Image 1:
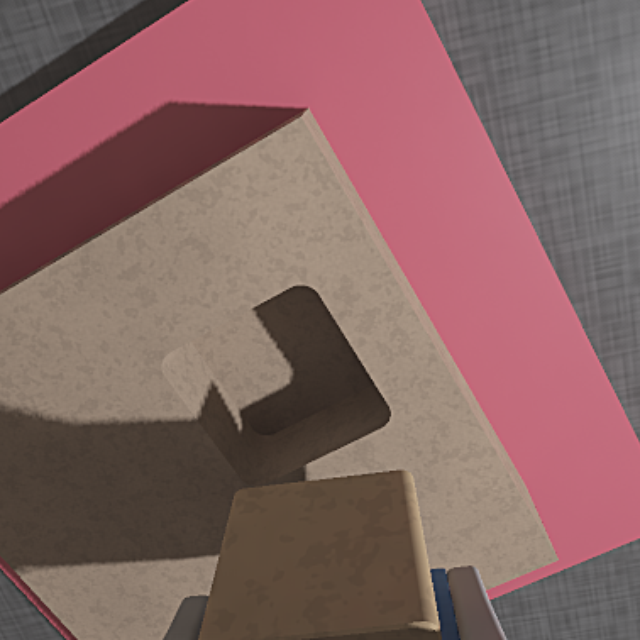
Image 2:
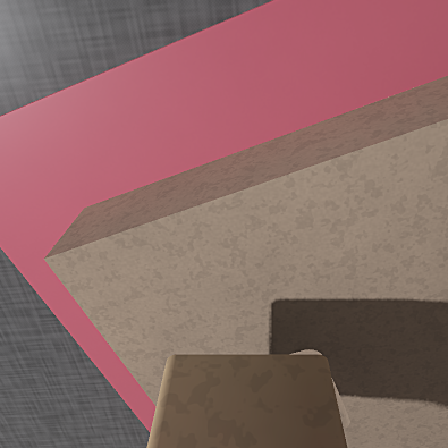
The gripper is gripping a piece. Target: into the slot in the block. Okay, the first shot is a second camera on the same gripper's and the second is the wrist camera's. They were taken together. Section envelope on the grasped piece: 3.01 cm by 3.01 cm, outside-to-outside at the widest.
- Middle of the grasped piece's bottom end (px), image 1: (334, 549)
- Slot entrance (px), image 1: (277, 391)
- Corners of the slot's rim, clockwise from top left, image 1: (153, 361), (308, 277), (397, 420), (250, 491)
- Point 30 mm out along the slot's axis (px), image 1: (253, 512)
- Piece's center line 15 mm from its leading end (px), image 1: (333, 634)
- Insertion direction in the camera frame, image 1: [0.01, -0.28, 0.96]
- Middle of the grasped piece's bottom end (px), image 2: (247, 405)
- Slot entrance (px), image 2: (276, 404)
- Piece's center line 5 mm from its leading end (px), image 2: (247, 431)
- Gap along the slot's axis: 15.3 mm
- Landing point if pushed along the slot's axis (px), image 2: (247, 342)
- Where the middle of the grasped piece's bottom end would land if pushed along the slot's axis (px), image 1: (335, 486)
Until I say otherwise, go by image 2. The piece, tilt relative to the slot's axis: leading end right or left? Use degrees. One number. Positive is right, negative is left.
0
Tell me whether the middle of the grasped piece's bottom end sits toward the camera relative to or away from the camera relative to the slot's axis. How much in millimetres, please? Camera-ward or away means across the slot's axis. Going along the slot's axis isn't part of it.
Toward, 23.1 mm
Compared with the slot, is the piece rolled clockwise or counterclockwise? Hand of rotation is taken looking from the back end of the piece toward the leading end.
Clockwise
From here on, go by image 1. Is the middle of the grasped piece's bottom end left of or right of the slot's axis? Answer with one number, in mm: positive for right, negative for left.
12.9
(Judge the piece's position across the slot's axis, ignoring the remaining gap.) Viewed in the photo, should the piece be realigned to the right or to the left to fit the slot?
Left
